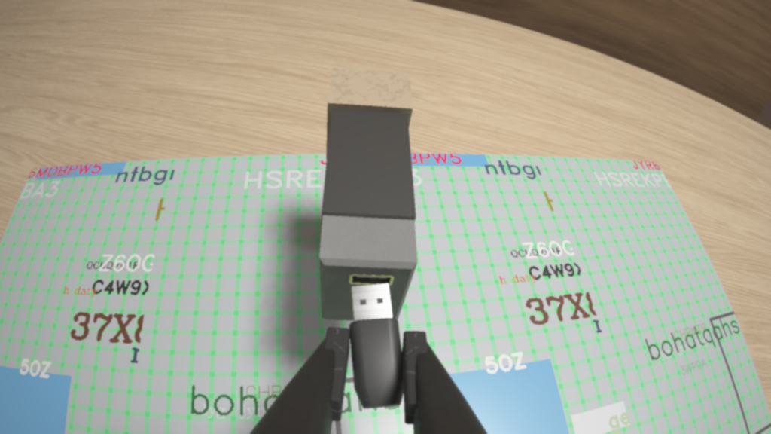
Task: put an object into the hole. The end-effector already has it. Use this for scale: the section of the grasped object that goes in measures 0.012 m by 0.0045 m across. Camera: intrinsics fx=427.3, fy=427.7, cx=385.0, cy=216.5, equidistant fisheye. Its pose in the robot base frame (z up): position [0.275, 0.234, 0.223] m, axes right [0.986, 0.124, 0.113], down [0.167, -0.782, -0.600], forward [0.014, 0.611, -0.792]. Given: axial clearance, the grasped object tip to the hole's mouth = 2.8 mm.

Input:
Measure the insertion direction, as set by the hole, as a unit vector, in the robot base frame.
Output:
[-0.15, 0.99, 0.00]
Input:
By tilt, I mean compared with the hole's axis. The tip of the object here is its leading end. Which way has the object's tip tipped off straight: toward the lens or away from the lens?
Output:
Toward the lens, by 7.2°.
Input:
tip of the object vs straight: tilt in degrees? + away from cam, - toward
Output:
-7.2°
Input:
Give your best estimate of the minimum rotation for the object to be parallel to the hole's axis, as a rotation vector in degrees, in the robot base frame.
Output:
[-7, -1, -6]
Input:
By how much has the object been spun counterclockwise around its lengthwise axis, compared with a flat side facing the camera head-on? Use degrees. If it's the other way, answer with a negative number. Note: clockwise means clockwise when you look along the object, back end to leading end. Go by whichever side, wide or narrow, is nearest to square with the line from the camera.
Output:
-2.5
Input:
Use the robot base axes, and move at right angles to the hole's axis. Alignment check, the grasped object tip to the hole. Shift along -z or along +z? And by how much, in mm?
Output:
-z, 0.5 mm
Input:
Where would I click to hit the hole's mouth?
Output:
(371, 280)
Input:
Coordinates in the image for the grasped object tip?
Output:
(369, 286)
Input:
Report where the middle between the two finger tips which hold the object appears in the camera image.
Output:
(376, 340)
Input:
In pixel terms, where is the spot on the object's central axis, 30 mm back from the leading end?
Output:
(379, 380)
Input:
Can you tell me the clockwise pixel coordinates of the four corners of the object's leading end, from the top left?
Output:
(350, 285), (388, 282), (388, 287), (351, 290)
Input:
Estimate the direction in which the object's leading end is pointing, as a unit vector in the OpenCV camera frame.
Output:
[-0.10, -0.86, 0.49]
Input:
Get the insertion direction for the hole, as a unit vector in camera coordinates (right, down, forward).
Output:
[-0.02, -0.80, 0.60]
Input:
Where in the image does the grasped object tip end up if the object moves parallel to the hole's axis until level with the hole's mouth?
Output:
(369, 279)
